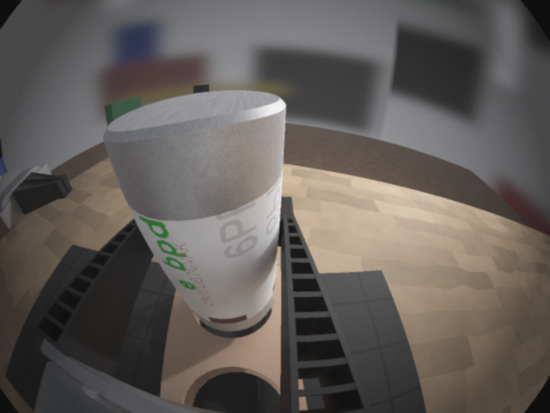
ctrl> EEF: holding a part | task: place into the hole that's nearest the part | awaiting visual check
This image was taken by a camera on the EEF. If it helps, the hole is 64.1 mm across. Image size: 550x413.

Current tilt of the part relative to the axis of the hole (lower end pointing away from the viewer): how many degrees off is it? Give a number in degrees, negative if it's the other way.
4

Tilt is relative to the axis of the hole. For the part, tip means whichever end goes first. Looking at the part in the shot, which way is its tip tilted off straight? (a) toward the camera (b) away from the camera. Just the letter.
b
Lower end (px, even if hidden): (231, 291)
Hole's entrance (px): (231, 299)
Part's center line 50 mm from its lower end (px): (218, 248)
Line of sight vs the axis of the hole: 30 degrees
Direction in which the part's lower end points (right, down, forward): [-0.02, 0.77, 0.63]
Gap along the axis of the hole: 10.8 mm
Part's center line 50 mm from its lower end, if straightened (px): (222, 243)
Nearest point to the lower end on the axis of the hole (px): (230, 292)
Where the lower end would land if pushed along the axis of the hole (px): (232, 298)
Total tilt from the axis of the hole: 5 degrees
